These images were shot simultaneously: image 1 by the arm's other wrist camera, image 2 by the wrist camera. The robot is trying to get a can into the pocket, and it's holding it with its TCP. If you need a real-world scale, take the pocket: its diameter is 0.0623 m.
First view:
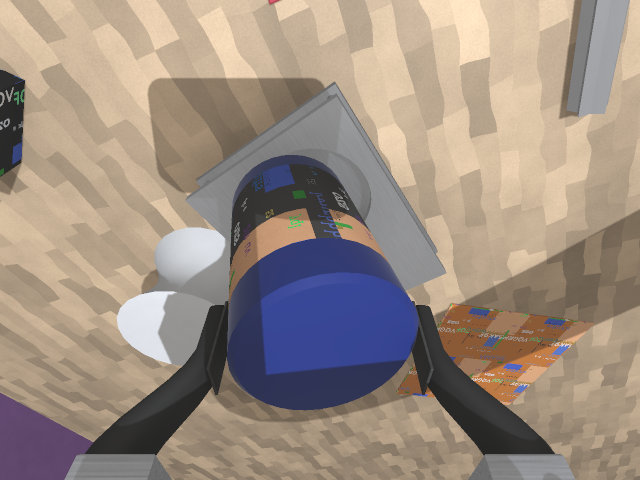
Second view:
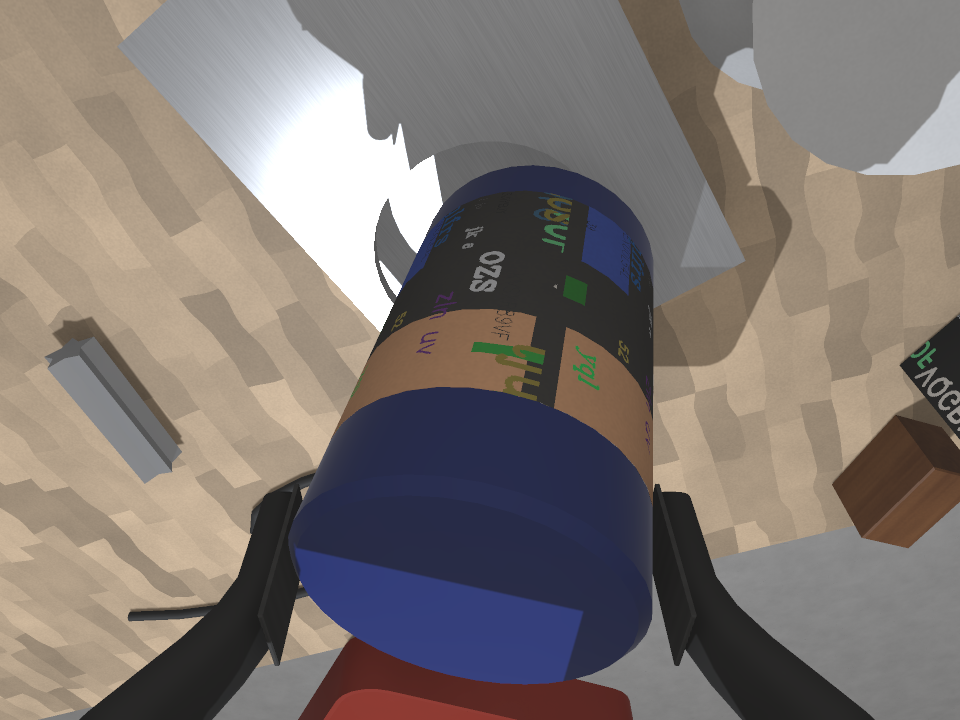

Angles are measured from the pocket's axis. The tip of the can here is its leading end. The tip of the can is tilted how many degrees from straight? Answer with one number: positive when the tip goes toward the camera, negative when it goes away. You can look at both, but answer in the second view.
+4°
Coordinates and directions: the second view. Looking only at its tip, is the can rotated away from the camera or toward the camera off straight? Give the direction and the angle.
Toward the camera, 4°
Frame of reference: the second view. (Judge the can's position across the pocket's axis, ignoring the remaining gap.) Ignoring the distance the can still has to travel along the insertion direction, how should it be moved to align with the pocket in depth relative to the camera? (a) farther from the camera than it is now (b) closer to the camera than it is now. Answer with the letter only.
b
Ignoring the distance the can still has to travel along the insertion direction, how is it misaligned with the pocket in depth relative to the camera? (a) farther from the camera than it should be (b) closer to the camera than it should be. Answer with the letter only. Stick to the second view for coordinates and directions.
a
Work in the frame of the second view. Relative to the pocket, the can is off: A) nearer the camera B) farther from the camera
B
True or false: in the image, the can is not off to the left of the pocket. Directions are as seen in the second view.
True
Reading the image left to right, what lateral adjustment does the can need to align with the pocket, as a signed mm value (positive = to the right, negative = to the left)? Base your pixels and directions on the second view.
-12.1 mm
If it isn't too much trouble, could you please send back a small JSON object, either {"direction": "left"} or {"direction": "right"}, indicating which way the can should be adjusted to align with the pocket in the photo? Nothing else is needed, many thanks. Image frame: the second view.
{"direction": "left"}
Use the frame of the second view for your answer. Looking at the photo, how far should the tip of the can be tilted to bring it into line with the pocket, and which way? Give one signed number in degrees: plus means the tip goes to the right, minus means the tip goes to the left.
-11°
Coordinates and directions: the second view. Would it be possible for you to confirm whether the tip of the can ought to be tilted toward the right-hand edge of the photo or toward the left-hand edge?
It ought to be tilted toward the left-hand edge.
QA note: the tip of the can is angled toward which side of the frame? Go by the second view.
Right
